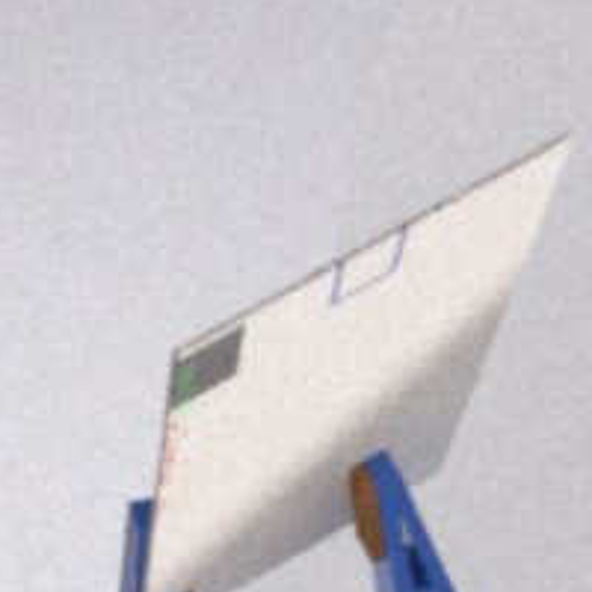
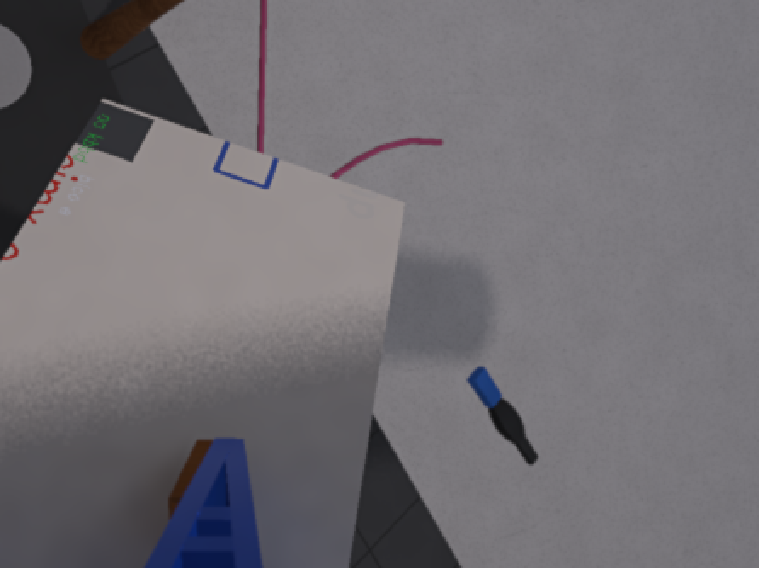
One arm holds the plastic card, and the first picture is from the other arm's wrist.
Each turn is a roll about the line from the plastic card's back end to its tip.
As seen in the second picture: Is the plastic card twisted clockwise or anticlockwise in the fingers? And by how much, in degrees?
20° clockwise

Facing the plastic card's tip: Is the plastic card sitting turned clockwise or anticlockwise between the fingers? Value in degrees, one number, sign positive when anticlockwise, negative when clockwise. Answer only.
20

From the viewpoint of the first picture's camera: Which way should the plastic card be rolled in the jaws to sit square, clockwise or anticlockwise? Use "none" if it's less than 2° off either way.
clockwise
